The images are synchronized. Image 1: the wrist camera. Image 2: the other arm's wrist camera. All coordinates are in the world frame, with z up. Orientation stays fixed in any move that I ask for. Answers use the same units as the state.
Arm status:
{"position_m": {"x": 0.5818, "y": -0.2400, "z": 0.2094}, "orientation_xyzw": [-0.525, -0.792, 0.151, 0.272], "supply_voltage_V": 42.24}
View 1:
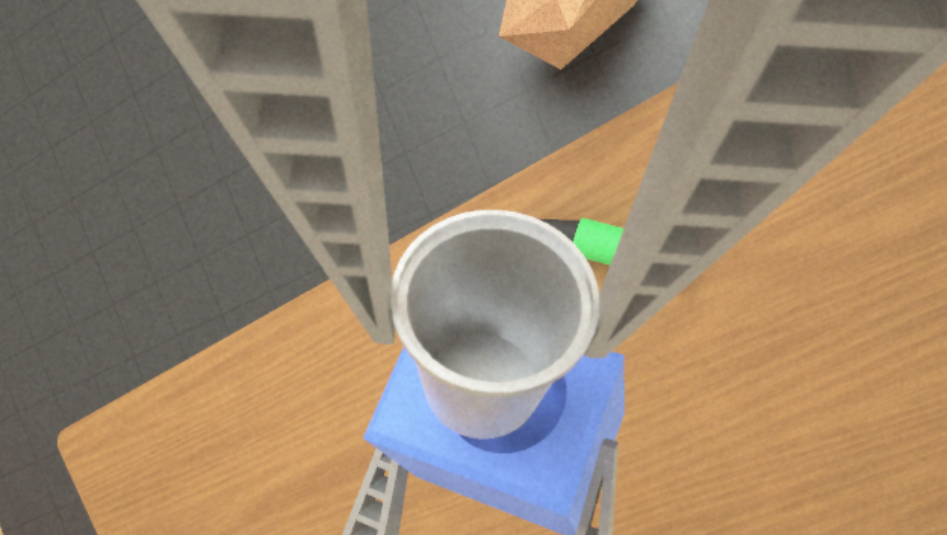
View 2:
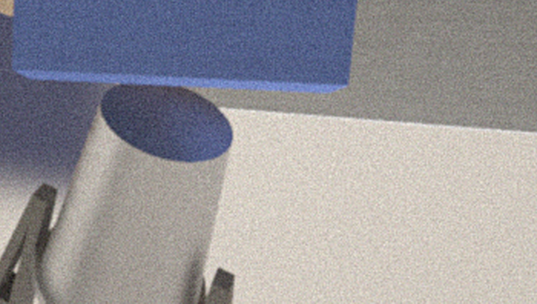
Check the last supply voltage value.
42.24 V
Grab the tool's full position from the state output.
{"x": 0.5818, "y": -0.2400, "z": 0.2094}
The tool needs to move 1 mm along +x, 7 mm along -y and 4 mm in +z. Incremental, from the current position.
{"x": 0.0010, "y": -0.0070, "z": 0.0040}
